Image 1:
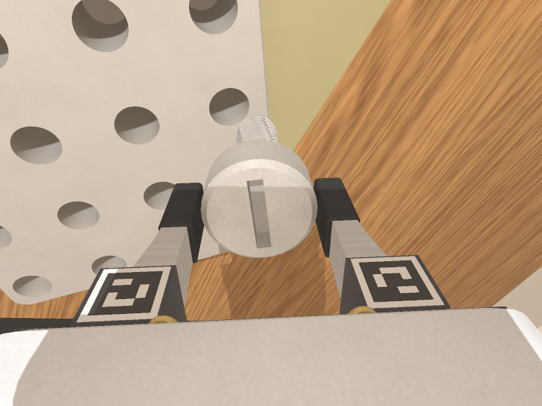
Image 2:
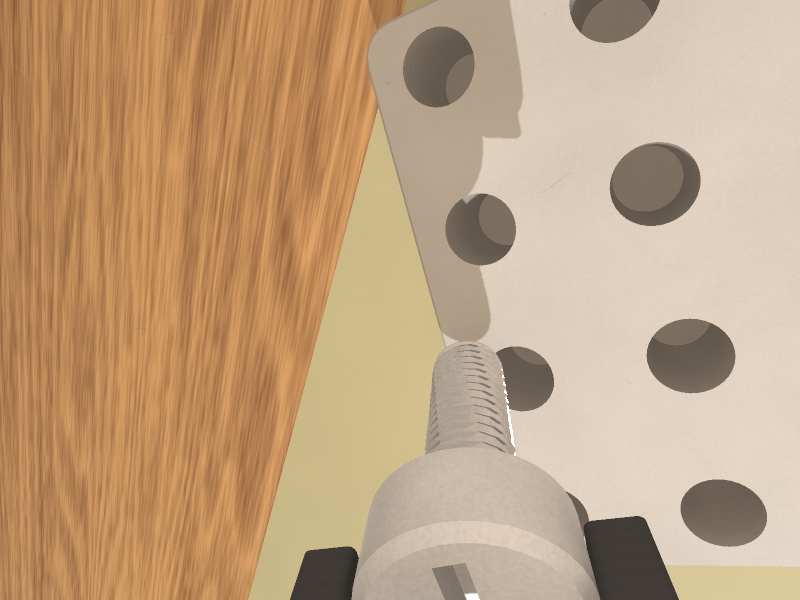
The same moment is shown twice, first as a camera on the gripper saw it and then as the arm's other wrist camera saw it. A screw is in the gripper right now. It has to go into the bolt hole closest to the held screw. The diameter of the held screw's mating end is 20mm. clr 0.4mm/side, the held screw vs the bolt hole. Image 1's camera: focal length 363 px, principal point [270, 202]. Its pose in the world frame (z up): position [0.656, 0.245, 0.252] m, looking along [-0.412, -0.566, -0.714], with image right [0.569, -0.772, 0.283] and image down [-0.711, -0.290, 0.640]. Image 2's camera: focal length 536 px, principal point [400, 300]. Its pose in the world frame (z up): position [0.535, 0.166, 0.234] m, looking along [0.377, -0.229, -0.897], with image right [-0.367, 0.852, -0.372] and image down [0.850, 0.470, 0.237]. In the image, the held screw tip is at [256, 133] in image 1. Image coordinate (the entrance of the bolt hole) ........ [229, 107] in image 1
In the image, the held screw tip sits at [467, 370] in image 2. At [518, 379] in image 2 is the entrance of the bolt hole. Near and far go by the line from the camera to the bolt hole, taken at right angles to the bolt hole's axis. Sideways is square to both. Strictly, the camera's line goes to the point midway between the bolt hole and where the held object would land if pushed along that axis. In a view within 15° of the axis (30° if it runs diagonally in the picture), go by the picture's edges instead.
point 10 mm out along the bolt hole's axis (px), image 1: [233, 116]
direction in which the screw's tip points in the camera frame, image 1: [-0.05, -0.51, 0.86]
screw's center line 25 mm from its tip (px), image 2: [468, 423]
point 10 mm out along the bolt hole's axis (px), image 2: [512, 392]
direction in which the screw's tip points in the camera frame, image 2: [0.10, -0.38, 0.92]
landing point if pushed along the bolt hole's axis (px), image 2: [479, 354]
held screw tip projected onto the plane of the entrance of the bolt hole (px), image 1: [249, 120]
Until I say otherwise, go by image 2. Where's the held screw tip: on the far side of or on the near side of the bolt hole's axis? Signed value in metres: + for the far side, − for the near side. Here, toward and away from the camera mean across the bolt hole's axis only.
-0.001
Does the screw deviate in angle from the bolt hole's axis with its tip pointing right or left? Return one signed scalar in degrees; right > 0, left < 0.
-18
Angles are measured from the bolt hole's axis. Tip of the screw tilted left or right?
Left
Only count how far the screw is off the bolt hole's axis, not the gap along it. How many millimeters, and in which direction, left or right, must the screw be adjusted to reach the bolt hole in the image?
14 mm, right
